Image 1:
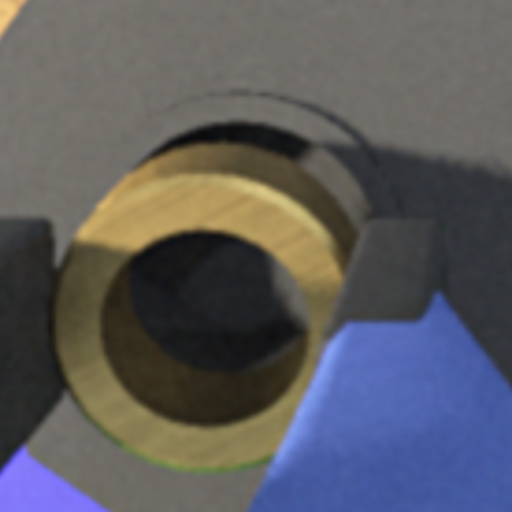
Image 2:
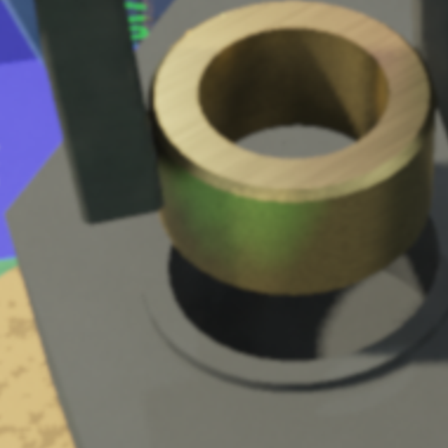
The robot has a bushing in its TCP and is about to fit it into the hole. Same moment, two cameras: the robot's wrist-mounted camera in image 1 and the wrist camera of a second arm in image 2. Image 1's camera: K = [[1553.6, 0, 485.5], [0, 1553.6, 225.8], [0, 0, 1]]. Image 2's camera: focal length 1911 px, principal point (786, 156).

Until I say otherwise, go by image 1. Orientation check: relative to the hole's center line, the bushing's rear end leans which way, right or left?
Right

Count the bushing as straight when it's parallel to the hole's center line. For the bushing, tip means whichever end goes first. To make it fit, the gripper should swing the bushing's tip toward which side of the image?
Right

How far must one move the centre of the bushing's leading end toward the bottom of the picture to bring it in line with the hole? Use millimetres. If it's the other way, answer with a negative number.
0
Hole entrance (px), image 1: (243, 256)
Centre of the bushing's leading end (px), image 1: (224, 284)
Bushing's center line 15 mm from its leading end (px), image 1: (206, 327)
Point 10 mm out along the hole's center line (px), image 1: (227, 280)
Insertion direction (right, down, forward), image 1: [0.01, -0.23, 0.97]
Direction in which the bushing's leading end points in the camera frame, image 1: [-0.05, -0.24, 0.97]
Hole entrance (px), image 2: (305, 255)
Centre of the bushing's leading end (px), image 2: (296, 190)
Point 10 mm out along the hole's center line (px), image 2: (298, 197)
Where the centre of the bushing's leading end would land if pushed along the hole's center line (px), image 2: (304, 255)
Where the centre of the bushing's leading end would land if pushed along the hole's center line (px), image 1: (242, 256)

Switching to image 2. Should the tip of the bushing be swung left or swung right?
It should be swung right.

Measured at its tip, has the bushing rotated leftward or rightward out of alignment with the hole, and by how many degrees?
Leftward, 3°
